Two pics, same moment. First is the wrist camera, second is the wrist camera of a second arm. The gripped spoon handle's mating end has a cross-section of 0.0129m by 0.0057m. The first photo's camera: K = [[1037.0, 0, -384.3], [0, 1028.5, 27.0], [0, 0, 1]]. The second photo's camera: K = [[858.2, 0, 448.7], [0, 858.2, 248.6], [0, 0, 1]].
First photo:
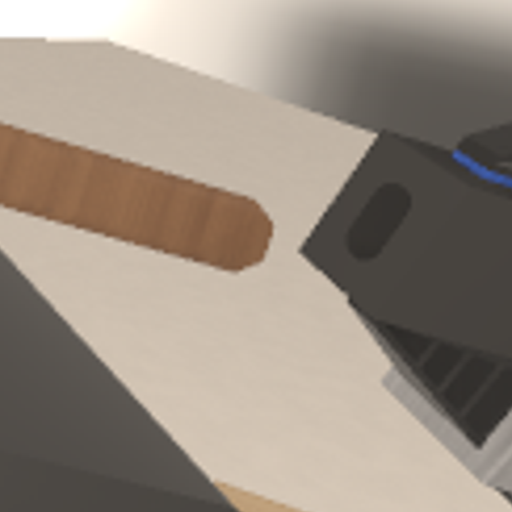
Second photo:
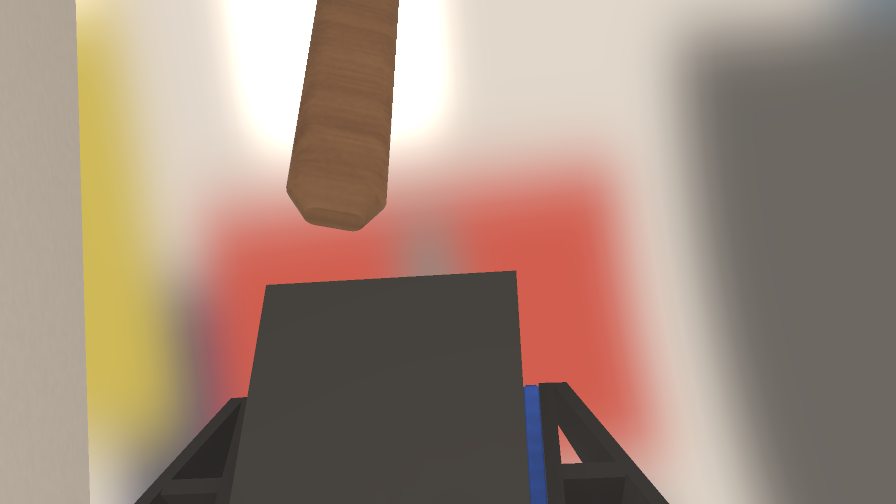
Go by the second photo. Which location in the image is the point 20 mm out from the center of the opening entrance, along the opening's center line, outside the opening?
(407, 196)

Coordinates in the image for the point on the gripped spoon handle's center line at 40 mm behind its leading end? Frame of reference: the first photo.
(48, 178)

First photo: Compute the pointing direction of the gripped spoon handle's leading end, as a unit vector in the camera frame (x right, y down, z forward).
[0.95, 0.28, 0.15]

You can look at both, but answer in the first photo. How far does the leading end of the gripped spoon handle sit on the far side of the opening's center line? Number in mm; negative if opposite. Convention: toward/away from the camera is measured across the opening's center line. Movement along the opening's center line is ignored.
+3

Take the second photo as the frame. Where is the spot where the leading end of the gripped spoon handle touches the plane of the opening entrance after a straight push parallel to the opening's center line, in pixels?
(321, 332)

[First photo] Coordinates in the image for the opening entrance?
(377, 221)

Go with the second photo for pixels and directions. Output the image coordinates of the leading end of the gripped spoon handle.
(334, 219)

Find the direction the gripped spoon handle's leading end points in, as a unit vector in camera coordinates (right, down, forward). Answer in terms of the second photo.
[0.00, 0.78, -0.63]

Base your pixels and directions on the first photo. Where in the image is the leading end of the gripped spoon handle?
(261, 241)

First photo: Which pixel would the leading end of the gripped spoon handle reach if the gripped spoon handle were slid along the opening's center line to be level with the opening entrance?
(346, 265)

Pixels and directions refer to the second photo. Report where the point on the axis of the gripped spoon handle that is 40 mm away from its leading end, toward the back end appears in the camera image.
(356, 23)

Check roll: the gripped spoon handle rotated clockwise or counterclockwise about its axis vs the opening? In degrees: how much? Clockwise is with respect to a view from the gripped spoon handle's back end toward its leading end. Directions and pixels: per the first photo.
Counterclockwise, 21 degrees

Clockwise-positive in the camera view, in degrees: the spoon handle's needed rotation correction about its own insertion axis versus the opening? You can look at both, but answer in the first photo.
21°

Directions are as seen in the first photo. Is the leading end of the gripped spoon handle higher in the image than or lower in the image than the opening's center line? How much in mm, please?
Lower, 9 mm

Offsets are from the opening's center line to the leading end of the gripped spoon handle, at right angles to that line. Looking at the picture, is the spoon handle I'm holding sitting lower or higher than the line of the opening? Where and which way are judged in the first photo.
lower

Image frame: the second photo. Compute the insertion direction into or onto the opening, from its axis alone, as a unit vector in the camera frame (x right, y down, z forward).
[0.00, 0.78, -0.63]

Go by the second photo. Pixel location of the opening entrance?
(402, 328)
